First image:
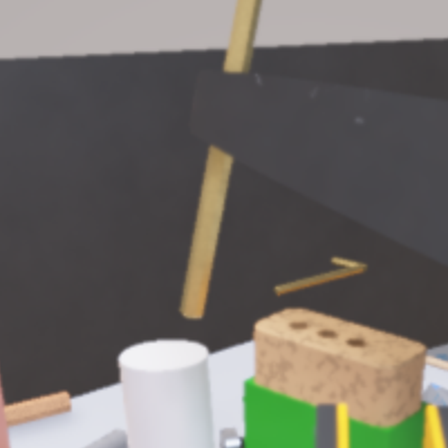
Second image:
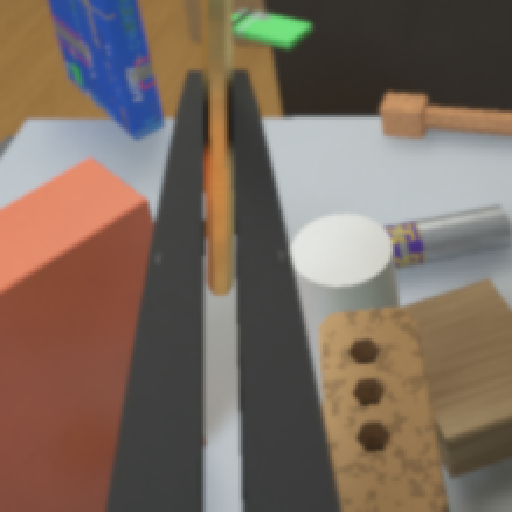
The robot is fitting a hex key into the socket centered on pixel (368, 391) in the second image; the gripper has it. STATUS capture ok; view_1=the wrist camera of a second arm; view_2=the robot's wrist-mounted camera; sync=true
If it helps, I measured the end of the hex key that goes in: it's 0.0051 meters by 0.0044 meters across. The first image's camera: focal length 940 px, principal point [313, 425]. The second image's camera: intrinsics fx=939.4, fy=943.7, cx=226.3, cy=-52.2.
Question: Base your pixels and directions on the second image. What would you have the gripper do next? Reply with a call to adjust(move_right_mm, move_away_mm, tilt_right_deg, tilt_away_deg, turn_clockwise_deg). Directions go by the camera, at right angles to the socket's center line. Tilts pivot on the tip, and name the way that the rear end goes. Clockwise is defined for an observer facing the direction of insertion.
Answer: adjust(23.8, -24.0, -8, 7, 3)
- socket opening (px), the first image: [327, 333]
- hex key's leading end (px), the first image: [190, 314]
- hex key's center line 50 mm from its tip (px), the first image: [232, 92]
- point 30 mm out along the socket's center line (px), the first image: [334, 212]
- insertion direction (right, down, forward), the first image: [-0.05, 0.89, 0.45]
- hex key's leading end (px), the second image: [220, 287]
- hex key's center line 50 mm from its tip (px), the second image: [218, 104]
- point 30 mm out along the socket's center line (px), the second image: [351, 274]
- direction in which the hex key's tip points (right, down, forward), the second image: [0.00, 0.82, 0.57]
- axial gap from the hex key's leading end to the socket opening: 7.0 mm
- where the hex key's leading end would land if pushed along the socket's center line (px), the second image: [226, 311]
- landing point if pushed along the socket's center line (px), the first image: [191, 343]

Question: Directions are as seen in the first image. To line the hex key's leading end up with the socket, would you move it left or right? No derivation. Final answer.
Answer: right

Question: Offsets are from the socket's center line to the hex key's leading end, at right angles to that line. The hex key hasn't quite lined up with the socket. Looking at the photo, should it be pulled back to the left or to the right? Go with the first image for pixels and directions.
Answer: It should be pulled back to the right.

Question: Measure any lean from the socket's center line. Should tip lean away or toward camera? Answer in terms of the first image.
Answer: away

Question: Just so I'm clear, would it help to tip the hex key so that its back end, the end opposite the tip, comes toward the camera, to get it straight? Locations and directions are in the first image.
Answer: Yes
